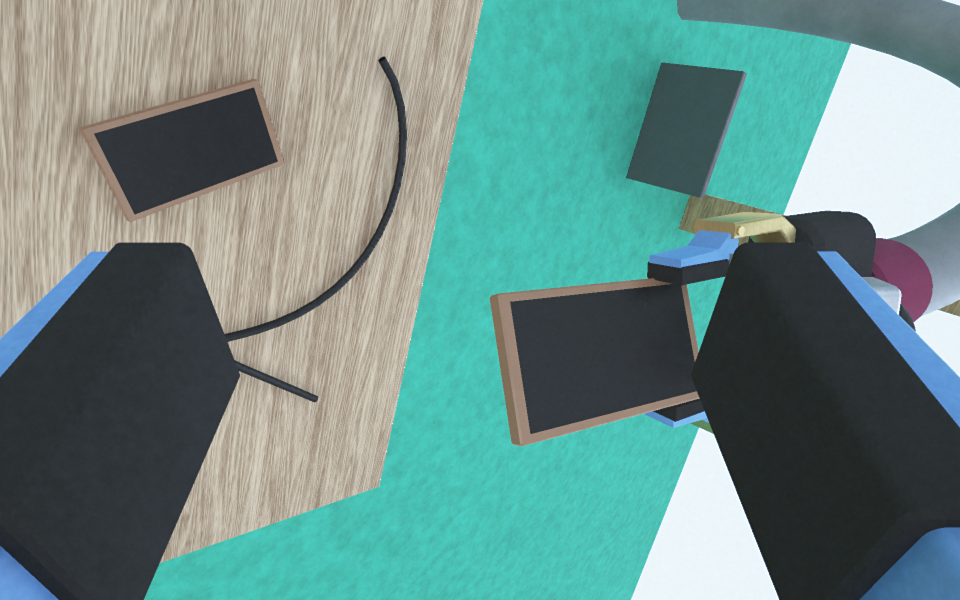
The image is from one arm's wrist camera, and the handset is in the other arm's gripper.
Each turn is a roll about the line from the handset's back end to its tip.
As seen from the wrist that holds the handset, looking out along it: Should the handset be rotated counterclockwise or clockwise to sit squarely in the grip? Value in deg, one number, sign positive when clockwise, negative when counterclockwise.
-19

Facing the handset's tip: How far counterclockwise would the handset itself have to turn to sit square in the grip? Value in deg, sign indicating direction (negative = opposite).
-19

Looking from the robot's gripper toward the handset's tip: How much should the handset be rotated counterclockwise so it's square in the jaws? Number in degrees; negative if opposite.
19
